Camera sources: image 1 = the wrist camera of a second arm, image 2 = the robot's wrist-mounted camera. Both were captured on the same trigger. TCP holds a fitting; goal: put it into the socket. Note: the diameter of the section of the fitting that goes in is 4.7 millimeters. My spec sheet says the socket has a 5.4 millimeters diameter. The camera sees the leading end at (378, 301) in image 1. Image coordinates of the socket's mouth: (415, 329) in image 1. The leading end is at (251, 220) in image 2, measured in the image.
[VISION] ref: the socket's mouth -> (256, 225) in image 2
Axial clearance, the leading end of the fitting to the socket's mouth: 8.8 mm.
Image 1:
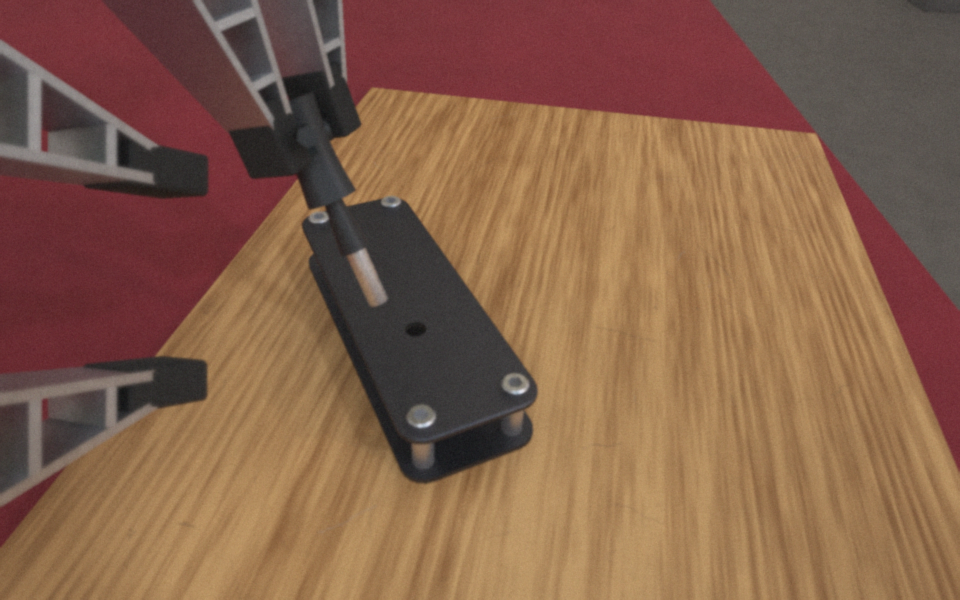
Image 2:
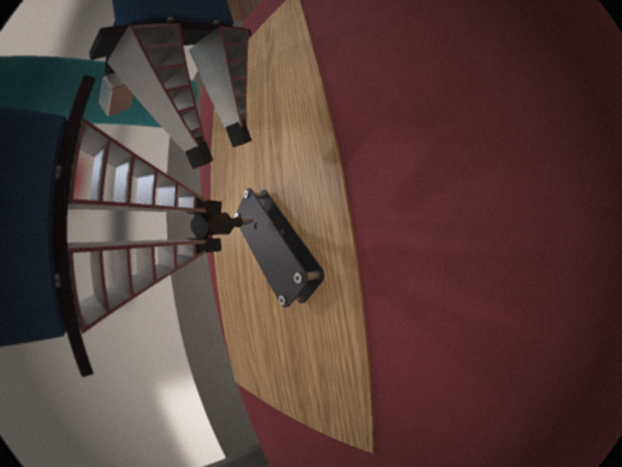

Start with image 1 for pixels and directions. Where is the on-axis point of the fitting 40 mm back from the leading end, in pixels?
(306, 143)

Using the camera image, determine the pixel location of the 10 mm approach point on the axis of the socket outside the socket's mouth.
(414, 298)

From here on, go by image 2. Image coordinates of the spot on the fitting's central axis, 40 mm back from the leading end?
(210, 225)

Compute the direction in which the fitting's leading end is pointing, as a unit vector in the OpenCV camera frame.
[0.33, -0.11, 0.94]

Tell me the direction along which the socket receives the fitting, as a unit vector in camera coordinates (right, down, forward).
[0.71, 0.00, 0.71]

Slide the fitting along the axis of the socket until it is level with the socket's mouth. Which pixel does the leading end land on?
(261, 220)

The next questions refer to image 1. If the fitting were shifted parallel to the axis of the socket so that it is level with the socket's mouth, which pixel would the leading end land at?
(381, 328)

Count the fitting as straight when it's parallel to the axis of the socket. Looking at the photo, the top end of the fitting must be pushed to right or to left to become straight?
right

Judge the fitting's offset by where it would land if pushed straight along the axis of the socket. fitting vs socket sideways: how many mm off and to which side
8.4 mm, left

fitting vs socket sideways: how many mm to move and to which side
8.4 mm, right

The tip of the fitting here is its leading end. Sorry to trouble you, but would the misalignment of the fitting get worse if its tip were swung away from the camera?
No

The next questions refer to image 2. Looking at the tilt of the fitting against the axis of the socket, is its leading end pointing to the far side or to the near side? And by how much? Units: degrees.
far side, 26°

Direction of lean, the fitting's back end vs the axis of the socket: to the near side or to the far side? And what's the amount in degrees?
near side, 26°
